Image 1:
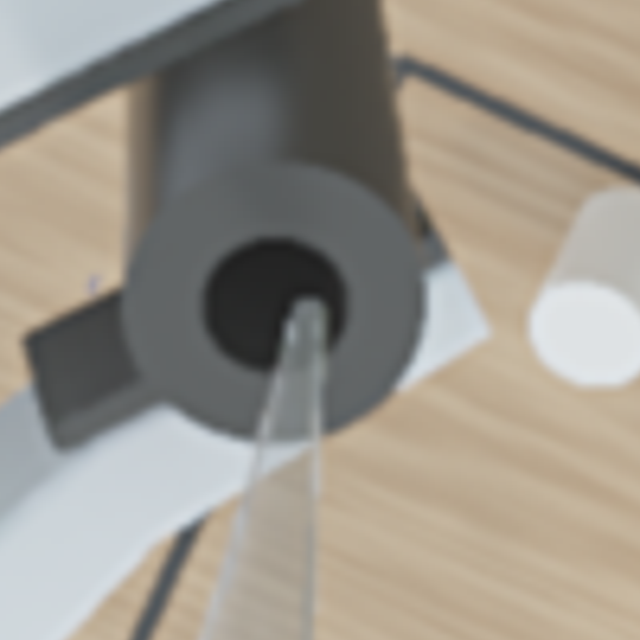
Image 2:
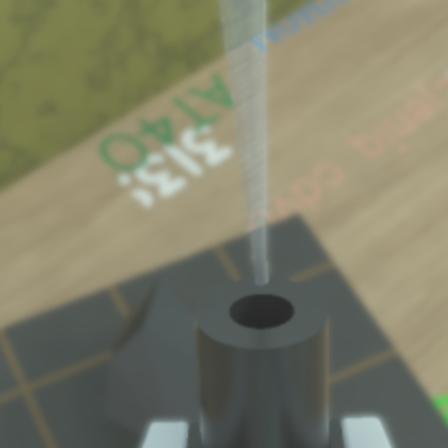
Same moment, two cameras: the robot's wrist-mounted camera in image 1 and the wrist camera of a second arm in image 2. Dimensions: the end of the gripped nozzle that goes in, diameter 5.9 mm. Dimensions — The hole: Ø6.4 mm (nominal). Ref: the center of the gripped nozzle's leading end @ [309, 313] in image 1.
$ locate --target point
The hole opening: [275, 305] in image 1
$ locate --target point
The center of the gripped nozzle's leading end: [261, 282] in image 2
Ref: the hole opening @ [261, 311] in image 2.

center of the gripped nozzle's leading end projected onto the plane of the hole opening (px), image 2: [261, 302]
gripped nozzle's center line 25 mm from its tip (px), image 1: [268, 575]
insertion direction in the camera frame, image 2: [0.03, 0.90, 0.43]
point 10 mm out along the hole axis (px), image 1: [281, 399]
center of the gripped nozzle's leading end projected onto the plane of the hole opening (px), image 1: [307, 292]
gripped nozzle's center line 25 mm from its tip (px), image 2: [245, 47]
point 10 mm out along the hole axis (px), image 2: [259, 219]
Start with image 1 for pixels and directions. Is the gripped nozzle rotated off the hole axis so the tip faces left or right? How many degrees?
right, 5°
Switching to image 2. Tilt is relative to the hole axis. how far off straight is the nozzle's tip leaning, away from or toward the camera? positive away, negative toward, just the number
+5°
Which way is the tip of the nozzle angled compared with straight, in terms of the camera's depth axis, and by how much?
Away from the camera, 5°
